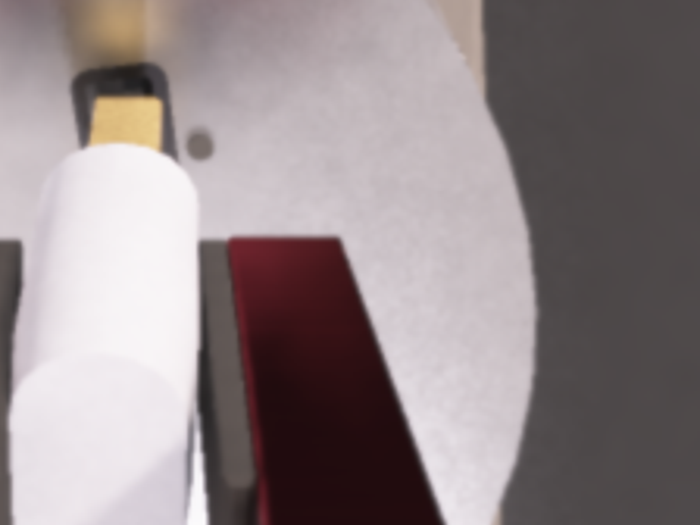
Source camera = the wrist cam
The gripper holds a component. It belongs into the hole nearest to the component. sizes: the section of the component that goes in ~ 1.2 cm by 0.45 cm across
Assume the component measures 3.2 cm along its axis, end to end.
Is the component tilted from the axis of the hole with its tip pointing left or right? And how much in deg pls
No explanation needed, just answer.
Right, 3°

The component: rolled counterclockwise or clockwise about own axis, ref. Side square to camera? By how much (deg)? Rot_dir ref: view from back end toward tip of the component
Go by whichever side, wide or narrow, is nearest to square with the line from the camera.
Counterclockwise, 4°

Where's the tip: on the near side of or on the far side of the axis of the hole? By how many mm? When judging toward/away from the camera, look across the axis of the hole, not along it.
Near side, 0.8 mm

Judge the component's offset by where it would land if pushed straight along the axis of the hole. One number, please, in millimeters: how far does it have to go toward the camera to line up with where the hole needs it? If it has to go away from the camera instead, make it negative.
-0.8 mm

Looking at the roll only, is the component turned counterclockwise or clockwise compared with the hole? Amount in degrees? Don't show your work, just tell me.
Clockwise, 8°

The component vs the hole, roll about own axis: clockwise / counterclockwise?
Clockwise
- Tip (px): x=128, y=172
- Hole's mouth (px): x=129, y=154
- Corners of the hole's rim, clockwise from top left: x=84, y=84, x=151, y=75, x=172, y=222, x=108, y=230
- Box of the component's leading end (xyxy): [95, 96, 161, 246]
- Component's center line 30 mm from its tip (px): x=101, y=457
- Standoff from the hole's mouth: 4.2 mm
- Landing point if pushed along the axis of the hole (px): x=127, y=144
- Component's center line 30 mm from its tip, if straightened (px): x=132, y=453
